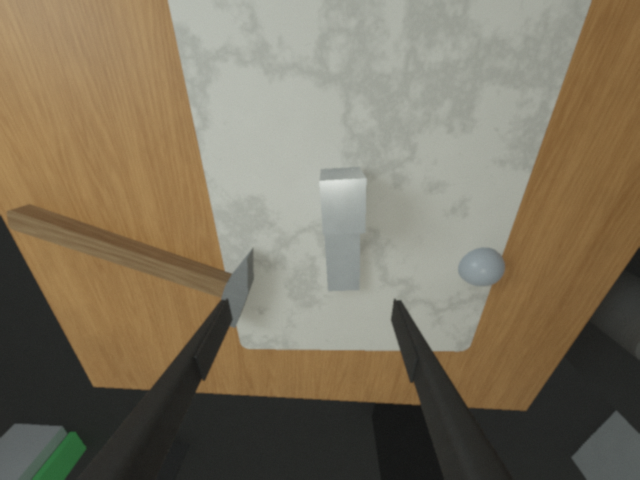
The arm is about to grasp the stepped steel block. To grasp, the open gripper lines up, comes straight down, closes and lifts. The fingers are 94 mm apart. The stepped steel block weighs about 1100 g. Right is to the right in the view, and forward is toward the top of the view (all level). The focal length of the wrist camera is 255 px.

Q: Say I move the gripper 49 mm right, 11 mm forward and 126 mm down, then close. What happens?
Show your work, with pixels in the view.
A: Open fingertips: [319, 214] and [413, 214]
Their height above the table: 22 mm
Way in: clear.
The fingers overlap it by 30 mm from their tips.
Width at the pads: 38 mm
Once gripped, the pads press on it head-on.
Weight: about 1100 g
Center of mass: [342, 217], 2 mm horizontally from the middle of where it's gripped
The pads can hold that.
Answer: It's held firmly, and lifts cleanly.
